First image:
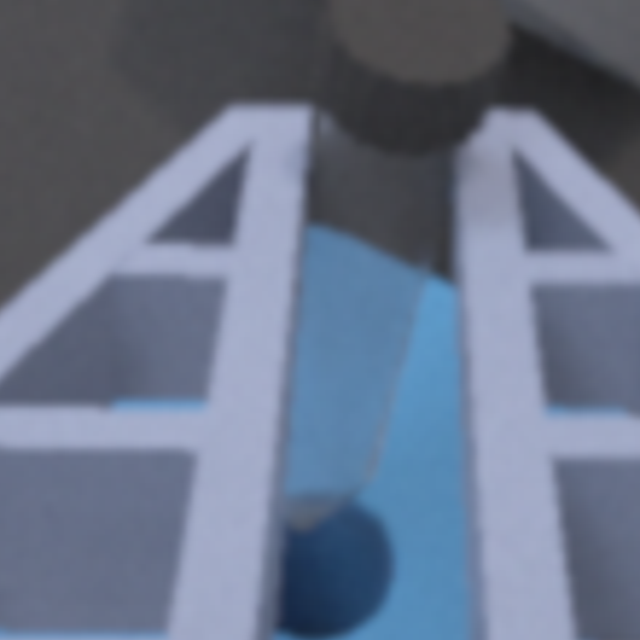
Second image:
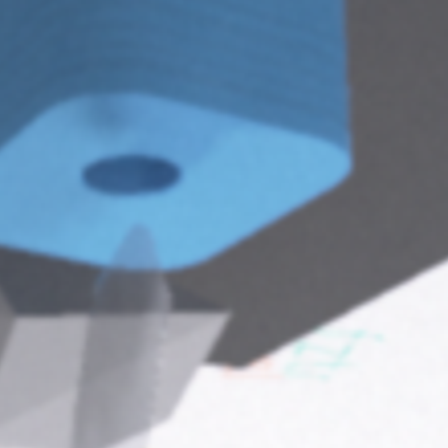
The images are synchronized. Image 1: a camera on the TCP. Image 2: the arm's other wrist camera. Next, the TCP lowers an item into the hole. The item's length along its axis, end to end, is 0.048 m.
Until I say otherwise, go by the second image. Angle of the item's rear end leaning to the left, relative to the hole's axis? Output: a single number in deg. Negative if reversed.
9
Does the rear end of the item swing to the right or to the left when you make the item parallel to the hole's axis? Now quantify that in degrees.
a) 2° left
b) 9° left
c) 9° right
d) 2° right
c
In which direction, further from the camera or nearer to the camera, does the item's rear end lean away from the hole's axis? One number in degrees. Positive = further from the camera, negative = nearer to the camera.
6
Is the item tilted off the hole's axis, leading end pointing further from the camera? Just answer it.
no
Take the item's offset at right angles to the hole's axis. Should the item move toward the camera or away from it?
toward
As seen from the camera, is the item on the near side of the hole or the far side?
far
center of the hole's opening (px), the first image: (316, 564)
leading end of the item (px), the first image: (300, 516)
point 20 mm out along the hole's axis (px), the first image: (314, 418)
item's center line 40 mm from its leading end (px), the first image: (396, 116)
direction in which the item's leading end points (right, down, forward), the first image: [-0.17, 0.76, 0.63]
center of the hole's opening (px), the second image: (131, 177)
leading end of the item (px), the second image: (141, 227)
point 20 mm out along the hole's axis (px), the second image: (132, 349)
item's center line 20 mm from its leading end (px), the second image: (115, 404)
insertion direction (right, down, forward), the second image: [0.00, -0.97, 0.25]
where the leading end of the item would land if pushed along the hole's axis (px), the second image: (141, 179)
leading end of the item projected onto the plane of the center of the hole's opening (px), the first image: (301, 555)
